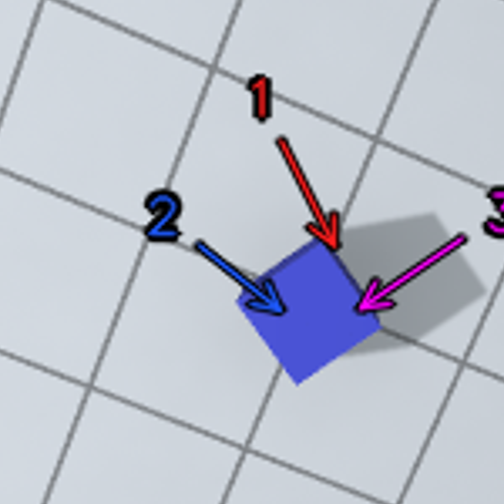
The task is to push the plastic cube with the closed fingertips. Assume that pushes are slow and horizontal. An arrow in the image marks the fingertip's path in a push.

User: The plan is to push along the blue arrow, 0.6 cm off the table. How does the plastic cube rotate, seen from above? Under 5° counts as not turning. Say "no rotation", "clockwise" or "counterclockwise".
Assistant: counterclockwise
